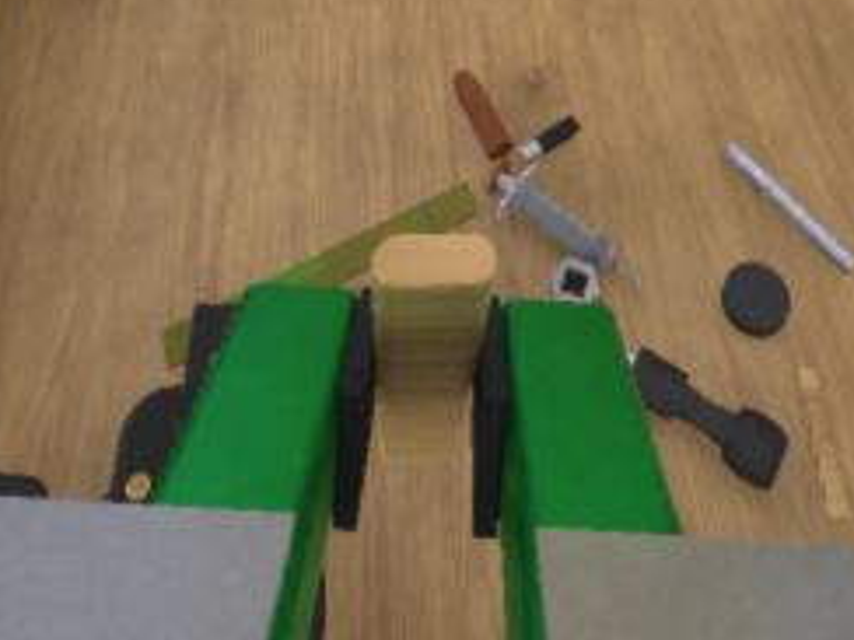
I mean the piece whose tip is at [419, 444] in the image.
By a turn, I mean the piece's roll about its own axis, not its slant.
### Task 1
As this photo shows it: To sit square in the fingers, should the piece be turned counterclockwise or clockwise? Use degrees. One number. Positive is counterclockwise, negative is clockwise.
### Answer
-4.7
